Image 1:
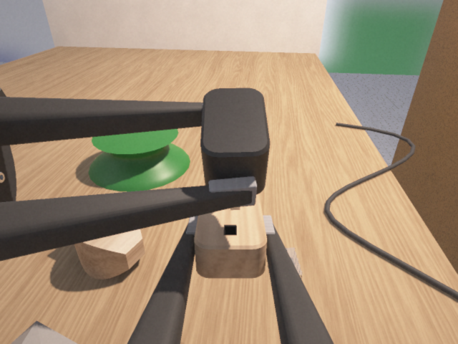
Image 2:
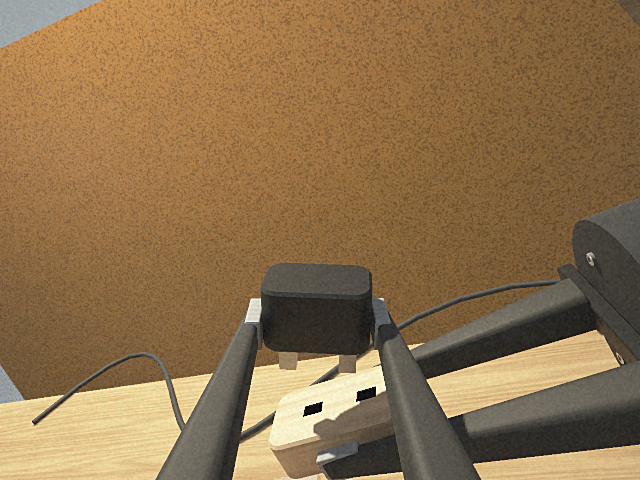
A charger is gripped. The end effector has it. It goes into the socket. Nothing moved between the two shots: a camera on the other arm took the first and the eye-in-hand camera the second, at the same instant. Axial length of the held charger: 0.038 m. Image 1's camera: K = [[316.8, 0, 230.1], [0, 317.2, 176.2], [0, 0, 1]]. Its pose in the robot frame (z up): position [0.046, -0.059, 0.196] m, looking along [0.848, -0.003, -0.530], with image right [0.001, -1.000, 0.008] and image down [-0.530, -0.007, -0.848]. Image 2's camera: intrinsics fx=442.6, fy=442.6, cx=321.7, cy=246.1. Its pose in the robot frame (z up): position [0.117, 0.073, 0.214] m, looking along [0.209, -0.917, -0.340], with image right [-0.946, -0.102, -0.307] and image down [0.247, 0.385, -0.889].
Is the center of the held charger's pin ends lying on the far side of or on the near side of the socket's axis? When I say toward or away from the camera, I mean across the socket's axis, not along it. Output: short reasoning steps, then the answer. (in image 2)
Image 2: leading end at (317, 368), socket at (339, 401)
Image 1: leading end at (234, 184), socket at (230, 216)
Let g be the gap along the axis, d the offset away from image 2's camera, and s the offset to the right in image 2
s ≈ -1.1 mm
In image 2 it looks 13.9 mm out along the axis: 0.8 g + 0.6 d = 13.9
In image 1 it looks 1.9 mm across the axis (right is positive): 0.92 d + 0.39 s = 1.9
Solving: g = 15.5 mm, d = 2.5 mm
=> Far side

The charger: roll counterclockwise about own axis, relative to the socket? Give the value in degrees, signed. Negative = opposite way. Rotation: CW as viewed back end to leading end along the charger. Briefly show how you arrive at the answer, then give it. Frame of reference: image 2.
Across its leading end, its midline runs from (280, 366) to (355, 370)
Matched to the socket, that would run from (280, 366) to (355, 371)
So it's rolled about 1° counterclockwise
=> 1

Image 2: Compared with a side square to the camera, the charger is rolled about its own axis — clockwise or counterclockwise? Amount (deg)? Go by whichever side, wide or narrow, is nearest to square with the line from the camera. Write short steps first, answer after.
Across its leading end, its midline runs from (280, 366) to (355, 370)
Square to the camera, that would run from (279, 369) to (355, 368)
So it's rolled about 5° clockwise
=> Clockwise, 5°

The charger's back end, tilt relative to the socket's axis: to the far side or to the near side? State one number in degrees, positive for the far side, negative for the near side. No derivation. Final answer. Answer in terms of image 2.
-11

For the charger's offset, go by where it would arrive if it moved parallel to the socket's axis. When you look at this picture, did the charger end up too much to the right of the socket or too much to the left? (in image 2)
left

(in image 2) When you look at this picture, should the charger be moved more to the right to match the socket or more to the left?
right

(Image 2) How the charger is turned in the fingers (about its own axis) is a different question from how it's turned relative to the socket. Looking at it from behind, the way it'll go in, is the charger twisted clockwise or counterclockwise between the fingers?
clockwise
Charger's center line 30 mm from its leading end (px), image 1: (234, 134)
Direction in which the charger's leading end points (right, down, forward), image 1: [0.01, 0.64, 0.77]
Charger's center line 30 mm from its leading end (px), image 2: (317, 299)
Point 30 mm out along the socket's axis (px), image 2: (305, 339)
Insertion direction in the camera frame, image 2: [0.41, 0.85, 0.32]
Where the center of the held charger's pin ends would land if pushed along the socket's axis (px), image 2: (334, 399)
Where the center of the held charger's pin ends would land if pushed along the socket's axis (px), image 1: (234, 213)
